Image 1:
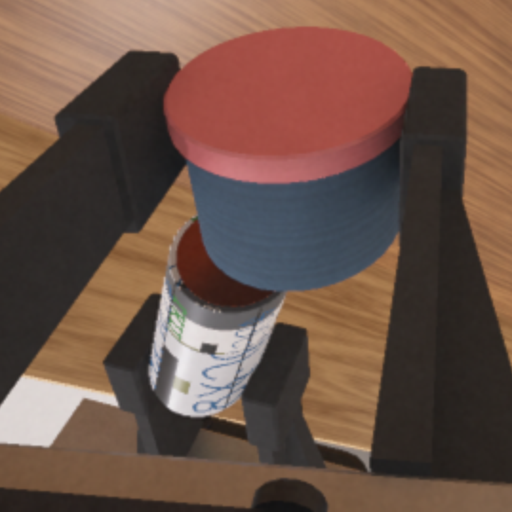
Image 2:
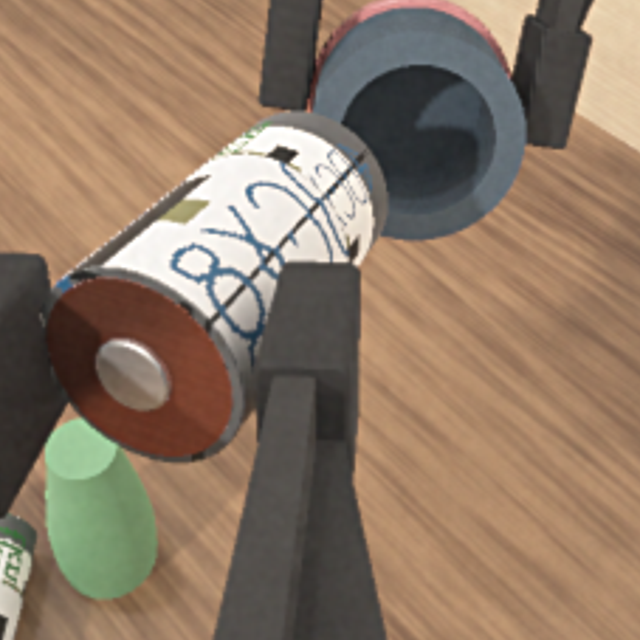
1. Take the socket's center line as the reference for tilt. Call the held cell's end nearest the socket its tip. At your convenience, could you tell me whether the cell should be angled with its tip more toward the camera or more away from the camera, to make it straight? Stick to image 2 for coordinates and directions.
Away
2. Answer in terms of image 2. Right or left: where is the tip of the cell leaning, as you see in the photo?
right
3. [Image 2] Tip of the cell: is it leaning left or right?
Right.
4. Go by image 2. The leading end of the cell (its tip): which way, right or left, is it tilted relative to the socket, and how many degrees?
Right, 19°
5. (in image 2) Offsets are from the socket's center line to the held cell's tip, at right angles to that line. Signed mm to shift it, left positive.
-17.6 mm
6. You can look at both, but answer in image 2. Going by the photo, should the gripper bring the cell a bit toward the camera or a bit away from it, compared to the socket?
A bit toward the camera, 1.6 mm.
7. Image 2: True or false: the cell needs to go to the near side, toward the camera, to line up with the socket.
True
